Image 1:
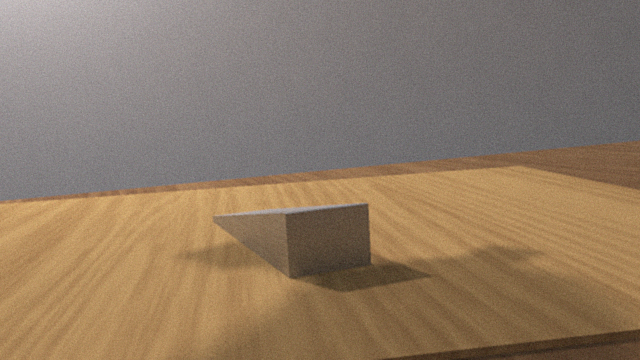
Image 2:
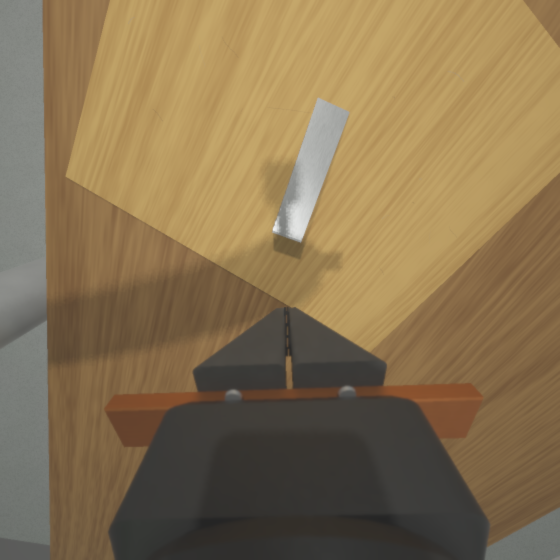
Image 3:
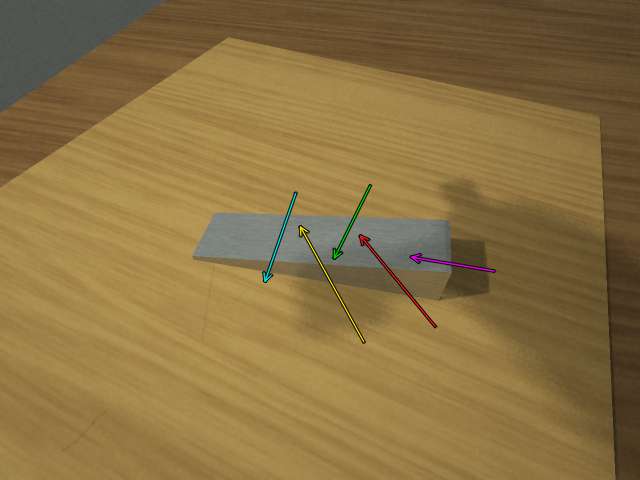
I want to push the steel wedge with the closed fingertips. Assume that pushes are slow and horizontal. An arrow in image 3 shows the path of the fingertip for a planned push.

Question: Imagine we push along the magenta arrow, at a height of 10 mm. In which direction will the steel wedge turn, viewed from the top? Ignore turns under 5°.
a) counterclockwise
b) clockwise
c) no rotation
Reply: c
